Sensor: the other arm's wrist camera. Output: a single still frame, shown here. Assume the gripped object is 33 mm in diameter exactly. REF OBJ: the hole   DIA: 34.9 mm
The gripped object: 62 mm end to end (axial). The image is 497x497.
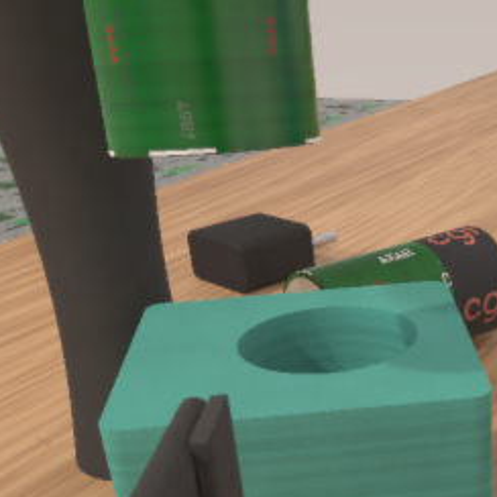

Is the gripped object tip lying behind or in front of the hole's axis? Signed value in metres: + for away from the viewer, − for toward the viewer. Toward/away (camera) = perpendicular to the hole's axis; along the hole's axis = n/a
-0.0126
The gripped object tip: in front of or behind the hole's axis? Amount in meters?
in front, 0.0126 m
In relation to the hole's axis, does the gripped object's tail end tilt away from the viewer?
yes
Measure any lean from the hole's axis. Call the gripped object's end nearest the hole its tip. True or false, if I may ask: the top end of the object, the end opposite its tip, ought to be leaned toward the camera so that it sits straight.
True
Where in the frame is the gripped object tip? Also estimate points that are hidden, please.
x=217, y=149
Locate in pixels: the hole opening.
x=327, y=337
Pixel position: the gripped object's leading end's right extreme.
x=320, y=142
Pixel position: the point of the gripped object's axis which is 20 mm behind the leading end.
x=198, y=9
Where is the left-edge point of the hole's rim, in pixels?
x=236, y=347
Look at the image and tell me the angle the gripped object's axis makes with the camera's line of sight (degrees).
87°
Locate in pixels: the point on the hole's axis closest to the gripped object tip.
x=306, y=128
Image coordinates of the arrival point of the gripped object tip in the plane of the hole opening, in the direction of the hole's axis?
x=250, y=371
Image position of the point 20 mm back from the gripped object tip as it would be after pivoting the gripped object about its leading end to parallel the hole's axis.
x=196, y=9
